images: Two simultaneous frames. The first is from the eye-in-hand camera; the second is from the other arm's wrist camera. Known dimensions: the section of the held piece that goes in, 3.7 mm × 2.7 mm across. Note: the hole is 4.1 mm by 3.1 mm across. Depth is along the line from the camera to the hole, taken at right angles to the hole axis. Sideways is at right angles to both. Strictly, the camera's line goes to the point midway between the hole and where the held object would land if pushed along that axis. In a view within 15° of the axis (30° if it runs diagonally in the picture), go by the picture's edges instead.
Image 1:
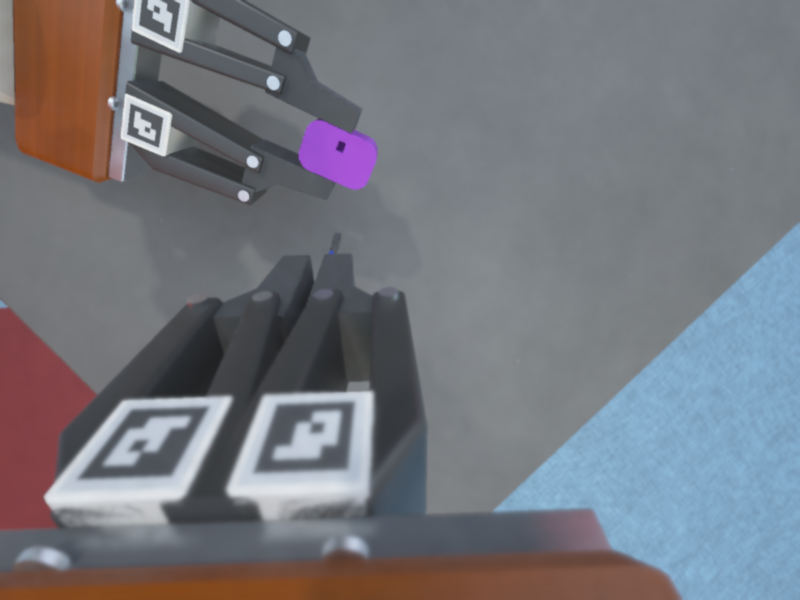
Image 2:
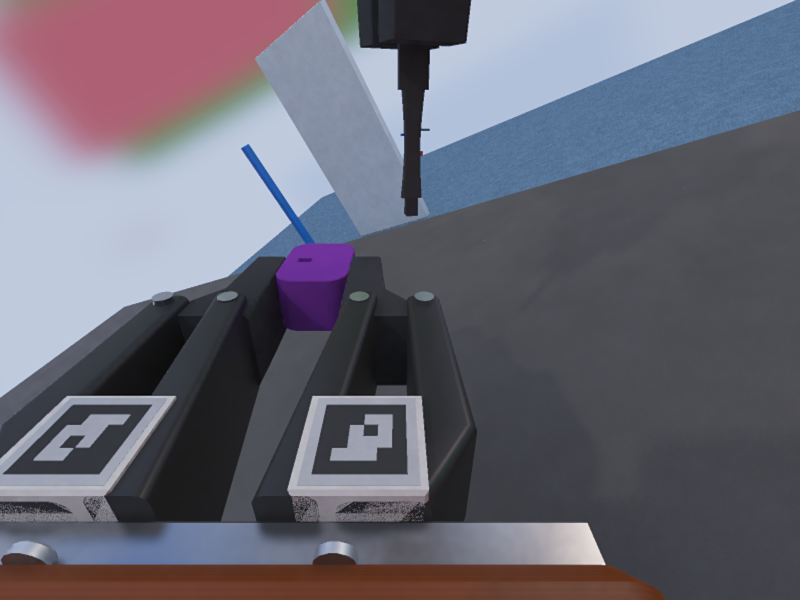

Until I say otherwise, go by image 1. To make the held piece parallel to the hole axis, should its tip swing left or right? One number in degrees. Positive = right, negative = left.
0
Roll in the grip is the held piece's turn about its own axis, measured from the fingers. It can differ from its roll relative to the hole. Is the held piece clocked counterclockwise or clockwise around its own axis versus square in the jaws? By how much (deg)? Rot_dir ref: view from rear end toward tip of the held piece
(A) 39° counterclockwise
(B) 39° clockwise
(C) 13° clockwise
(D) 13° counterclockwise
C
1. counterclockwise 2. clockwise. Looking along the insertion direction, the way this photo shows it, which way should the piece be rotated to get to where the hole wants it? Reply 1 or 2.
2
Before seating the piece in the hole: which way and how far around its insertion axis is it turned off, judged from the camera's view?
counterclockwise 13°
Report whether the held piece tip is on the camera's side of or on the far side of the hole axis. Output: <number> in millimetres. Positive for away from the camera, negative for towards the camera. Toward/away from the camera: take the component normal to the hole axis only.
31.8
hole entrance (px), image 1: [340, 146]
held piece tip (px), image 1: [337, 236]
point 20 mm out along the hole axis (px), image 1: [334, 155]
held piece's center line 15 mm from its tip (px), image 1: [333, 250]
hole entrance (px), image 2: [304, 260]
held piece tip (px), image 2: [410, 215]
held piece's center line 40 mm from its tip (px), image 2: [413, 69]
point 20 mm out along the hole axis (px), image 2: [297, 193]
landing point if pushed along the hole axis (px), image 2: [410, 246]
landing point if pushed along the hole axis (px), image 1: [340, 228]
